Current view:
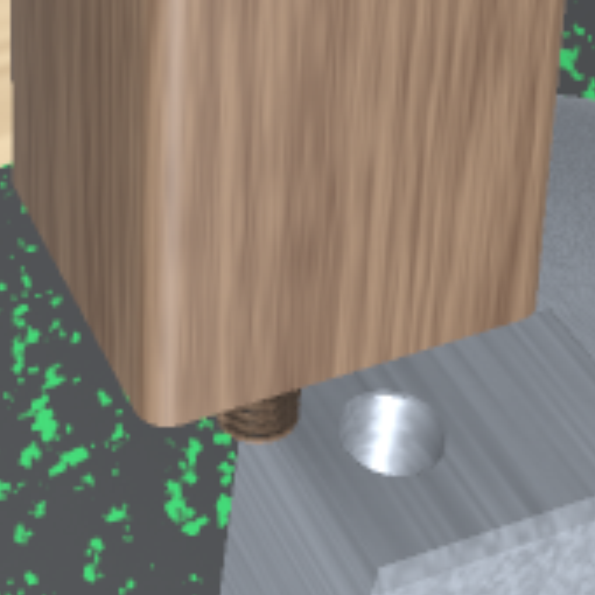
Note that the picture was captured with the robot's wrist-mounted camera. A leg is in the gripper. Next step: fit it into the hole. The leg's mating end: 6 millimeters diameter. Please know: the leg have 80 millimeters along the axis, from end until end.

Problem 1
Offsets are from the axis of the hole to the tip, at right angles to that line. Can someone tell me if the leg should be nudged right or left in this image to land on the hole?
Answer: It should be nudged right.

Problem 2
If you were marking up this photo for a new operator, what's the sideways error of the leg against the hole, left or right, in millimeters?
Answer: Left, 9.4 mm

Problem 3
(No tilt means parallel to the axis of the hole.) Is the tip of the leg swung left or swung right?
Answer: It's swung right.

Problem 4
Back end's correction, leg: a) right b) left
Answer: a

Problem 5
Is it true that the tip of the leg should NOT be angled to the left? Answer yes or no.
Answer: no

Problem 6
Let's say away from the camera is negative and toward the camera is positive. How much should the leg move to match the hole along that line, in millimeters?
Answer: -1.5 mm

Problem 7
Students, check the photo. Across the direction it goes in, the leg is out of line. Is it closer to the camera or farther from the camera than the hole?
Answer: Closer
